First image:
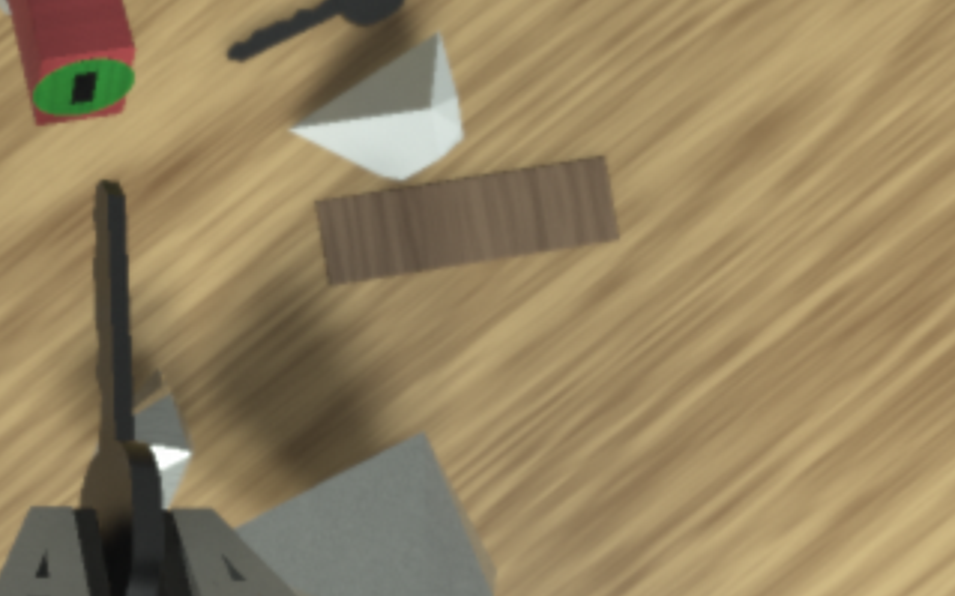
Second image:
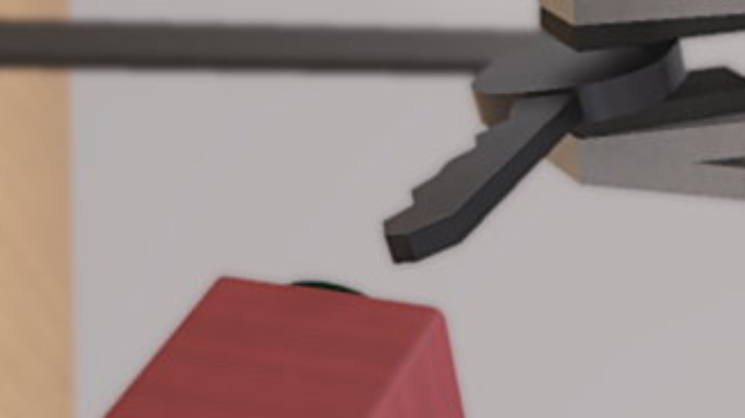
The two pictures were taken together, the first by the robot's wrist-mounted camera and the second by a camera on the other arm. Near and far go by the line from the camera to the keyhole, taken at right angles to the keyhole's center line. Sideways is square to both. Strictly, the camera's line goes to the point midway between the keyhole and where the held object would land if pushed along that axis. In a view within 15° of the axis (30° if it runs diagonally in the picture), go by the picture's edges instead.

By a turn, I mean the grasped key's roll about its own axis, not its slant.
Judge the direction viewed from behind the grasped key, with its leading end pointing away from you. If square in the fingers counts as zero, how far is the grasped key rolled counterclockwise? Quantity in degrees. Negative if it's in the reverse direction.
-12.5
